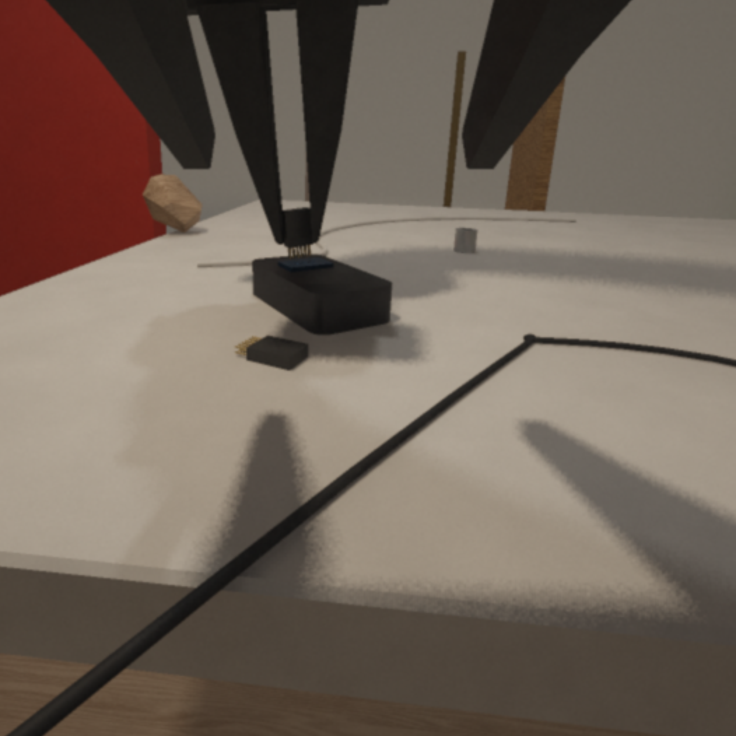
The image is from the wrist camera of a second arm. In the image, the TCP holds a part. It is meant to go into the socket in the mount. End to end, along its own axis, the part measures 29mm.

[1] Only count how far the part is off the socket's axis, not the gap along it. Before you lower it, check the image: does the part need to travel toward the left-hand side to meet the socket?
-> No
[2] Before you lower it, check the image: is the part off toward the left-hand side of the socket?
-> Yes
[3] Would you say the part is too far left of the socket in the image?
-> Yes
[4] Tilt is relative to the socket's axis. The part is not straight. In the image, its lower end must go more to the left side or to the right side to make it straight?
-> left
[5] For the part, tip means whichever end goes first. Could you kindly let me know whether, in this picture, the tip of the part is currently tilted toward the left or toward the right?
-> The tip is tilted toward the right.
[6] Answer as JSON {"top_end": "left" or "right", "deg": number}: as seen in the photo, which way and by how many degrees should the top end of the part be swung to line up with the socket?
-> {"top_end": "right", "deg": 5}
